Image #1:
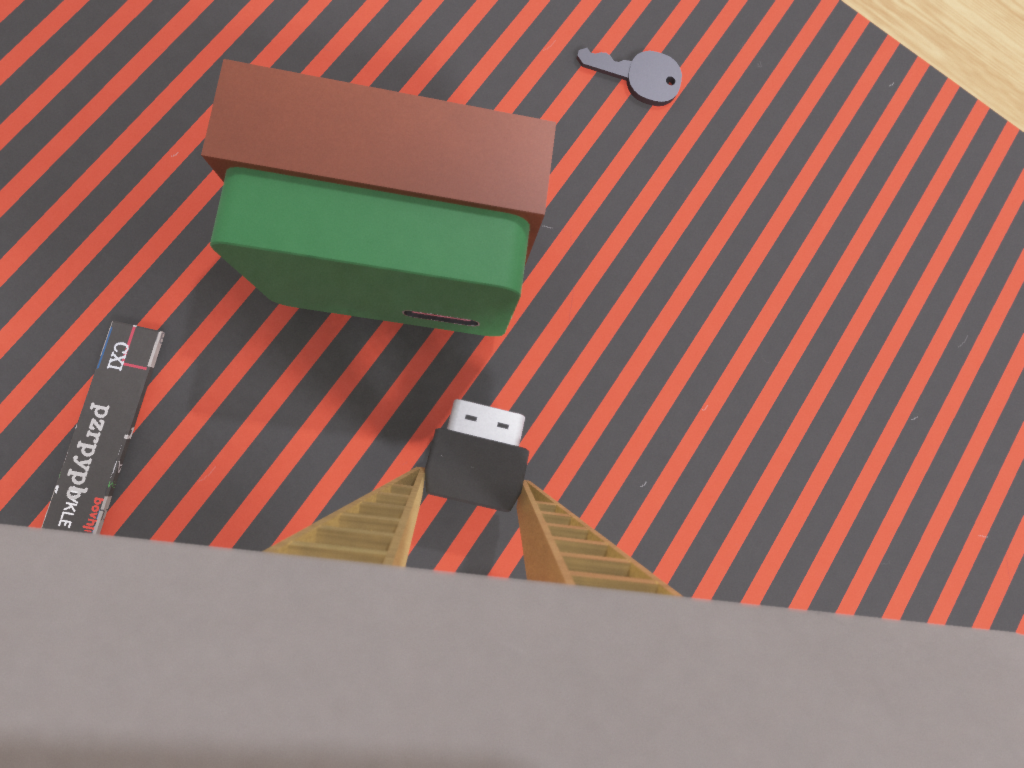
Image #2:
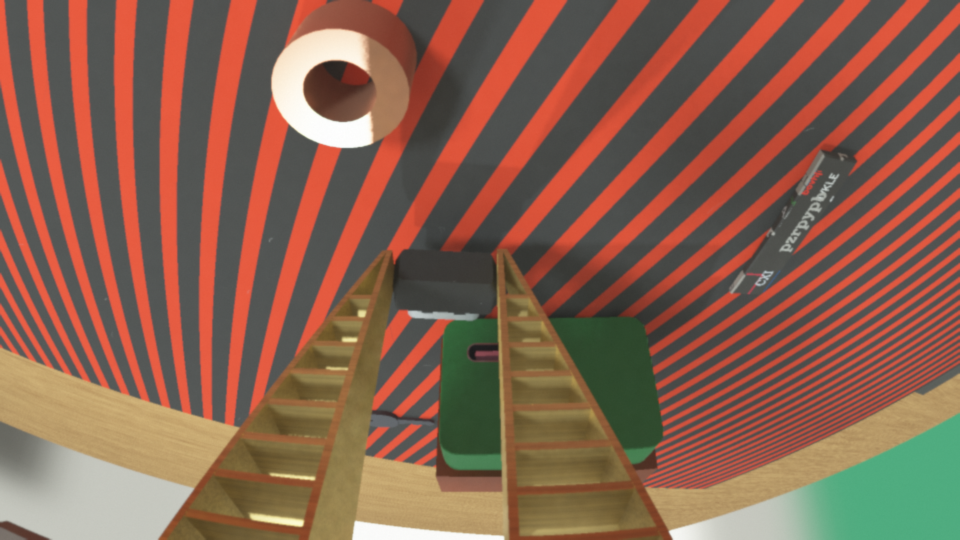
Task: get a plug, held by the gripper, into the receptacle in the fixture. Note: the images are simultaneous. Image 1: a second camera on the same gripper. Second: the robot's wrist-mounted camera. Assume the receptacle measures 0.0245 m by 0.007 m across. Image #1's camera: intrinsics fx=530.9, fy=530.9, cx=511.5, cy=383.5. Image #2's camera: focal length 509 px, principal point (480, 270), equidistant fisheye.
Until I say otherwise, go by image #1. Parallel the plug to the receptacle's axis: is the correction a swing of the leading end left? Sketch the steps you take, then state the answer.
Leading end at (489, 409)
30 mm back along its center line: (468, 500)
If it were straight, that would be at (477, 501)
The difference has a component of 9.9 px left
At about 3.18 px/mm, that's 9.9 / 3.18 = 3.1 mm
Its back end leans asin(3.1 / 30) = 6° that way, so its leading end points right
Answer: Yes
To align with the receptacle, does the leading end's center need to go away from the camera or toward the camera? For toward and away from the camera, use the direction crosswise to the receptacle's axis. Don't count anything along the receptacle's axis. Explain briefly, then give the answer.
Image #1: leading end at (489, 409), receptacle at (441, 318)
Image #2: leading end at (443, 310), receptacle at (500, 352)
Let g be the gap along the axis, d the offset away from image #1's camera, and s the offset to the right in image #1
s ≈ 19.8 mm
In image #1 it looks 26.5 mm out along the axis: 0.97 g + 0.25 d - 0.01 s = 26.5
In image #2 it looks 13.0 mm out along the axis: 0.48 g + 0.88 d - 0.05 s = 13.0
Solving: g = 27.3 mm, d = 1.0 mm
Answer: Toward
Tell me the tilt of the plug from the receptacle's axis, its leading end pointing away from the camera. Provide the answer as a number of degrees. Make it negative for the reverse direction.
9
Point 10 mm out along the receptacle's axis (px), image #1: (436, 347)
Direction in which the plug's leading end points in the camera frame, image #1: [0.21, -0.93, 0.31]
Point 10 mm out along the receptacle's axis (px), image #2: (501, 339)
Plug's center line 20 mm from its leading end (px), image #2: (445, 283)
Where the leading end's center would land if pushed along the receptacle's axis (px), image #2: (448, 349)
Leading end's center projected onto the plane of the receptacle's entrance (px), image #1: (500, 328)
